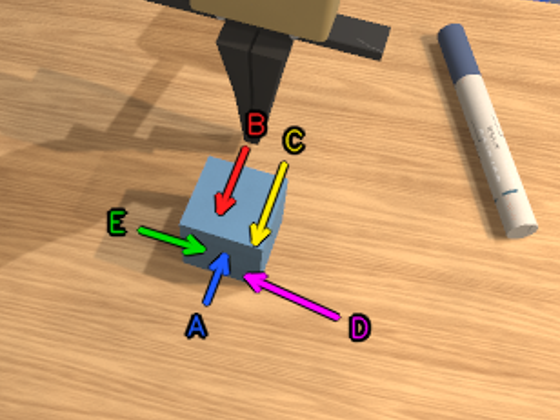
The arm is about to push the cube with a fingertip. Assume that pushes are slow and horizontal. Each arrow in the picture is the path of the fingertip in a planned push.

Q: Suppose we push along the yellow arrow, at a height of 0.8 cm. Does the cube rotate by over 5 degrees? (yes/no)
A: yes
